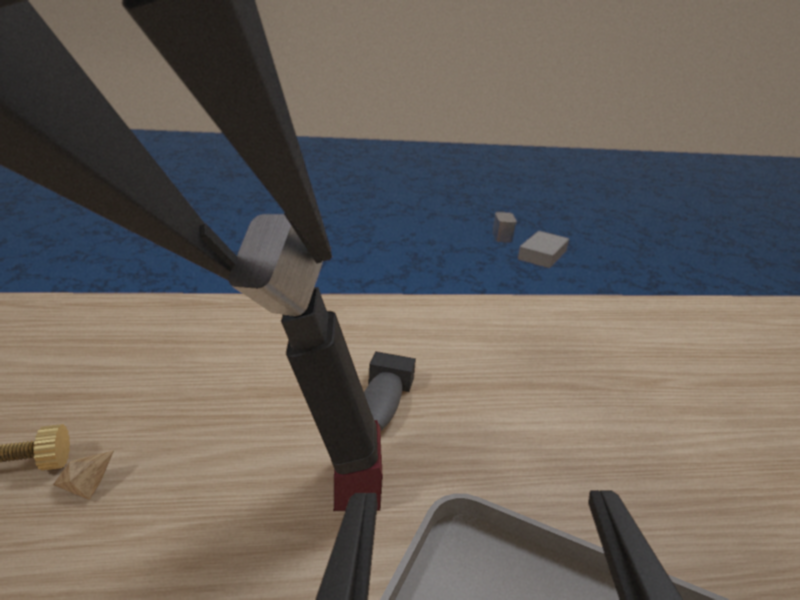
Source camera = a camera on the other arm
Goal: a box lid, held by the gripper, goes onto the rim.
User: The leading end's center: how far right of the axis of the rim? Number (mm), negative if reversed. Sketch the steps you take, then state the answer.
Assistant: Leading end at (296, 280), rim at (300, 303)
Gap along the axis ≈ 10.9 mm
Pushed straight on, it lands at (306, 306)
Its miss has a component of 4.8 px right
Scale that way ≈ 2.77 px/mm
Offset = 4.8 / 2.77 = 1.7 mm
=> 1.7
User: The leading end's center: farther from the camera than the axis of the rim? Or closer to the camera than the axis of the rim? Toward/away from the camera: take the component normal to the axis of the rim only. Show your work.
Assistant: Leading end at (296, 280), rim at (300, 303)
Gap along the axis ≈ 10.9 mm
Pushed straight on, it lands at (306, 306)
Its miss has a component of 4.3 px closer to the camera
Scale that way ≈ 1.19 px/mm
Offset = 4.3 / 1.19 = 3.6 mm
=> Closer
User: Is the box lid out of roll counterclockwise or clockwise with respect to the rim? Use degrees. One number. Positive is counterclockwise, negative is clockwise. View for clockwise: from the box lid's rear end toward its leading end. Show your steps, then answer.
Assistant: Across its leading end, its midline runs from (284, 315) to (308, 247)
Matched to the rim, that would run from (301, 311) to (291, 251)
So it's rolled about 30° clockwise
=> -30
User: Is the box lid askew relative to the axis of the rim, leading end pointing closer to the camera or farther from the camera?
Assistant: Farther
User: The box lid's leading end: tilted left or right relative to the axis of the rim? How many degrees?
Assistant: Right, 20 deg
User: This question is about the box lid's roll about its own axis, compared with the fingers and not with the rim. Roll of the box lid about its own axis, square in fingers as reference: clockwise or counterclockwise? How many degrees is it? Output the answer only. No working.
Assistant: Clockwise, 27 deg
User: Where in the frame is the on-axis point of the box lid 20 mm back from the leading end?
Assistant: (263, 252)
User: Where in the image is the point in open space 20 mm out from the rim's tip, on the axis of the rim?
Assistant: (281, 255)
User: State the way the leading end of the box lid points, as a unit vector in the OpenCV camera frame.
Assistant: [0.38, 0.42, 0.82]
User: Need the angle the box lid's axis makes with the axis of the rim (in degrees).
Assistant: 33 deg
